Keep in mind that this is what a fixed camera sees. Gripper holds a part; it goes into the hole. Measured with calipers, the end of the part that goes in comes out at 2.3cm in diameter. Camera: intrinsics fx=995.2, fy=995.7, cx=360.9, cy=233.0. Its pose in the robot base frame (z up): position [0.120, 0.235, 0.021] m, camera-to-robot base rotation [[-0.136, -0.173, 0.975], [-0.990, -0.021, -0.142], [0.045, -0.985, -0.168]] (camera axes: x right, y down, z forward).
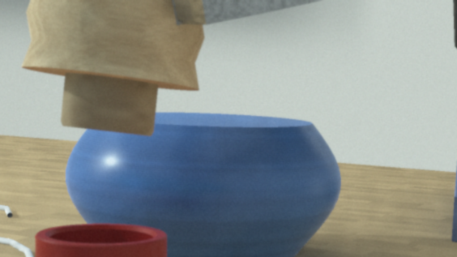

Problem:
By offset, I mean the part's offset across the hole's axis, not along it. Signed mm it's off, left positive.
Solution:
-1.2 mm
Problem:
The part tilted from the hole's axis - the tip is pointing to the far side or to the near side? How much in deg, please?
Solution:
near side, 4°
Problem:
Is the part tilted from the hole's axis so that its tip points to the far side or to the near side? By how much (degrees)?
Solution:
near side, 4°
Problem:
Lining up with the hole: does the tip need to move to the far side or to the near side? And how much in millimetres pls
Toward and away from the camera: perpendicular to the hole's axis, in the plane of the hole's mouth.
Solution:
far side, 1.5 mm
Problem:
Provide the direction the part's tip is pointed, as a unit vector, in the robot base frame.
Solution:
[-0.08, 0.08, -0.99]
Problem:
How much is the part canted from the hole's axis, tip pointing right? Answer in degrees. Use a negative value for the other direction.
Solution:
-5
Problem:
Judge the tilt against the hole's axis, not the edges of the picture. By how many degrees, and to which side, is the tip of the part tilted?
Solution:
5° to the left
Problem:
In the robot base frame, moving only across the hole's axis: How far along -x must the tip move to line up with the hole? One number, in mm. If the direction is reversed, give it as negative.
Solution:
-1.4
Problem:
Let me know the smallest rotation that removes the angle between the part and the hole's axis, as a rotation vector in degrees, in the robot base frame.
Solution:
[-5, -5, 0]
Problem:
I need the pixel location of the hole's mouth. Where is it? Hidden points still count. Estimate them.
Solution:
[102, 233]
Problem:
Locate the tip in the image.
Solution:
[107, 131]
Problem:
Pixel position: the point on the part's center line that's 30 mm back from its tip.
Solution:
[118, 12]
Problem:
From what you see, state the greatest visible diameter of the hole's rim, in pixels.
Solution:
104 px
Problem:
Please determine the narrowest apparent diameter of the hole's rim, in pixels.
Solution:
18 px
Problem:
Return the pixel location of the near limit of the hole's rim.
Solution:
[102, 242]
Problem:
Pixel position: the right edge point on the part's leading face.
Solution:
[150, 136]
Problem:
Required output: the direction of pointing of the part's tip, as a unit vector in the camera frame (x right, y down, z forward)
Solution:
[-0.12, 0.99, 0.07]
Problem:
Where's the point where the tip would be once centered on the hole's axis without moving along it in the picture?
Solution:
[102, 130]
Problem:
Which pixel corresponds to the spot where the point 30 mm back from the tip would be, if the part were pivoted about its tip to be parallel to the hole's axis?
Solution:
[107, 10]
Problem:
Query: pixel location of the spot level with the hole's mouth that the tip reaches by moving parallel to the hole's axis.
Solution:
[107, 234]
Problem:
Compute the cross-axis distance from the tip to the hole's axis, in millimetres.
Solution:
2.0 mm
